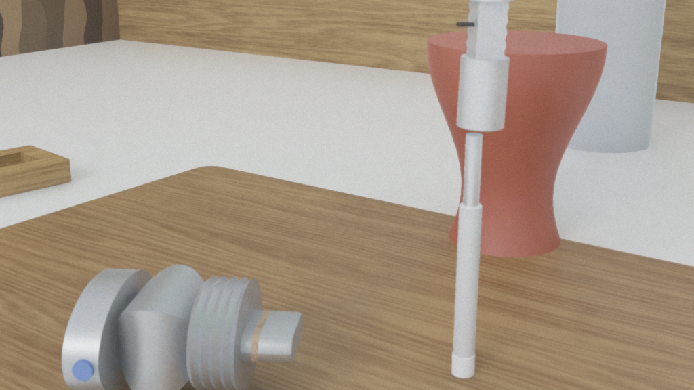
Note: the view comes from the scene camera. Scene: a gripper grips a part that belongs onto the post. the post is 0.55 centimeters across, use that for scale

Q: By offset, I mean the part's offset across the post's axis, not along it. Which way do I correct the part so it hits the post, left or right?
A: left

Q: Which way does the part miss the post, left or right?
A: right

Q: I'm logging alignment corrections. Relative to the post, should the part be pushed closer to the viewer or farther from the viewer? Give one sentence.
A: It should be pushed farther from the viewer.
